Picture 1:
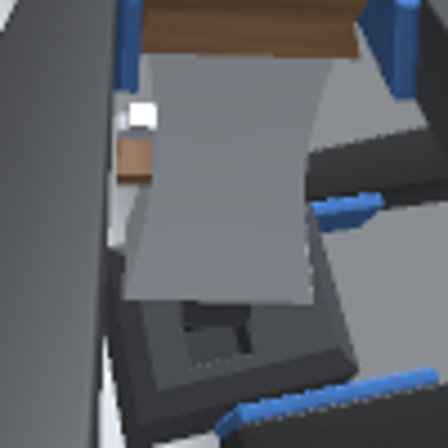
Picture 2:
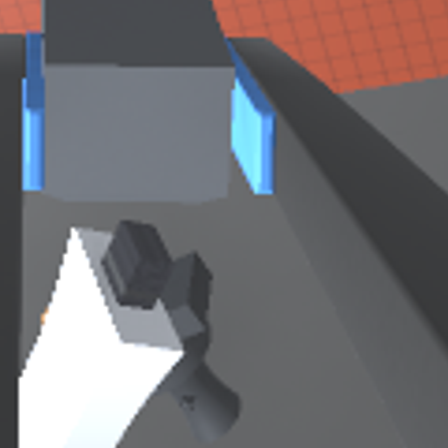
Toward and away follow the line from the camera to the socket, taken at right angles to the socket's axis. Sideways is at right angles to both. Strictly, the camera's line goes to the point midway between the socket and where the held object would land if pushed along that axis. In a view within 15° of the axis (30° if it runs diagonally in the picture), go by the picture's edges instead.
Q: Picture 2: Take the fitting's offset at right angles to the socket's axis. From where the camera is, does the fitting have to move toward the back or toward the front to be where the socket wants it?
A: front
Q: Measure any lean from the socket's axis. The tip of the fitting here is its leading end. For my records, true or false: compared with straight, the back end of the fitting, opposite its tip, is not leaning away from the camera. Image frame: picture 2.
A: True
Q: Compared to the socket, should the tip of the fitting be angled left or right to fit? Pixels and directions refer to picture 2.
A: Left.
